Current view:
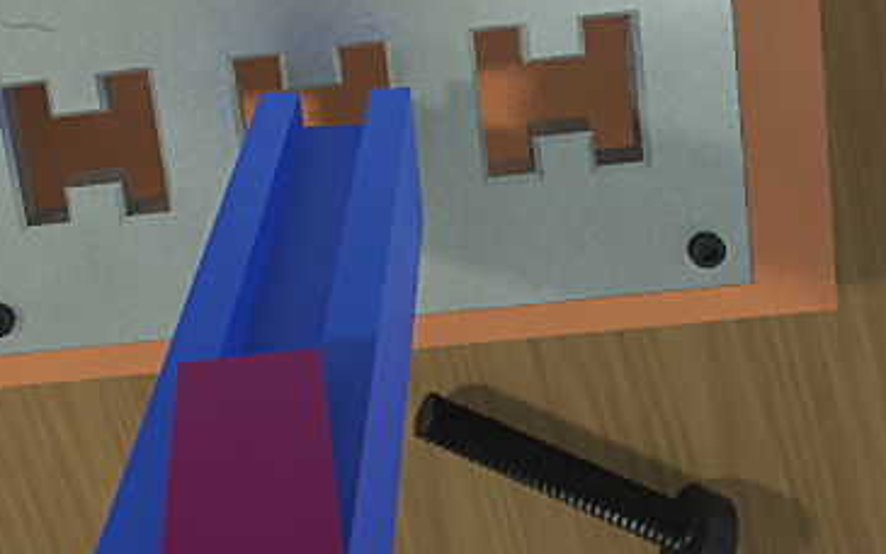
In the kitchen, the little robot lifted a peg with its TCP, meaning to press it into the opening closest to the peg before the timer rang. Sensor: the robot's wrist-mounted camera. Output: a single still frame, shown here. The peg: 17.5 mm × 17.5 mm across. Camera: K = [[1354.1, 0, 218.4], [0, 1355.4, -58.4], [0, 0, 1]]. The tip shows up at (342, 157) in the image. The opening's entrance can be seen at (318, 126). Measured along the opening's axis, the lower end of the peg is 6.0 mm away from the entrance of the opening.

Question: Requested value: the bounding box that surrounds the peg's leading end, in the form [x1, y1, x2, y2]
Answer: [262, 88, 422, 223]

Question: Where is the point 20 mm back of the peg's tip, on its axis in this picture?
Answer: (322, 250)

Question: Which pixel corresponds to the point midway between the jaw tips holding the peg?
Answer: (267, 497)

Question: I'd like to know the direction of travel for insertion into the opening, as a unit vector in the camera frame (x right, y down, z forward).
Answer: [0.08, -0.21, 0.97]

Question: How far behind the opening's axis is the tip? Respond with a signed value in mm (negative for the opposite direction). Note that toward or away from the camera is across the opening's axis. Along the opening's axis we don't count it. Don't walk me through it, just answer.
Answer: 1.6

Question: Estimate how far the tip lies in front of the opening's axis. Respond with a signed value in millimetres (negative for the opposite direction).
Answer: -1.6

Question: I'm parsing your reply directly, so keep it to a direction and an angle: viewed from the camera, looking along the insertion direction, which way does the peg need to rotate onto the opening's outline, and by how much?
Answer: counterclockwise 2°

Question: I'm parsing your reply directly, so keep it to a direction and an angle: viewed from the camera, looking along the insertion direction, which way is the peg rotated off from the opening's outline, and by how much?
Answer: clockwise 2°

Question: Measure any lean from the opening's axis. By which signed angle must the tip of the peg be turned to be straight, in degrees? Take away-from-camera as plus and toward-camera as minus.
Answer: +8°

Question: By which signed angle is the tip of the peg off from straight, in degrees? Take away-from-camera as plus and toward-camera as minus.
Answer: -8°

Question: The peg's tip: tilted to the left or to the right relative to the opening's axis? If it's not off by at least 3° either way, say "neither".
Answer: right

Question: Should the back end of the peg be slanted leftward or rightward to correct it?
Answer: It should be slanted rightward.
